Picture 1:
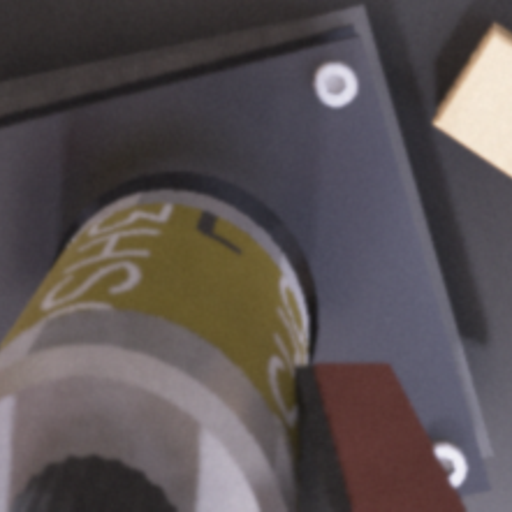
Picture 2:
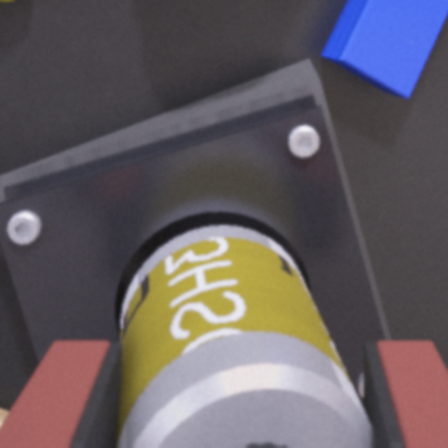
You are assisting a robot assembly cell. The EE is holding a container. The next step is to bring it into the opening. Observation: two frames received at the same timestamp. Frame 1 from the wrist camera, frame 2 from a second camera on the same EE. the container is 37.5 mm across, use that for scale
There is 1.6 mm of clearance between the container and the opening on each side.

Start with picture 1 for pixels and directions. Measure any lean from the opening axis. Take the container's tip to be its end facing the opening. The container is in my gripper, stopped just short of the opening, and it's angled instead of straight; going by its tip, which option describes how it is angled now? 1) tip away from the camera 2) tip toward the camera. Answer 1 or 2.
2
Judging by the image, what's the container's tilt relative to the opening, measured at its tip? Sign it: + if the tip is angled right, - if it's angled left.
4.5°
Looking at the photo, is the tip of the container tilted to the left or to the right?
To the right.
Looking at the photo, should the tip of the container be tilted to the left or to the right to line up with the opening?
To the left.
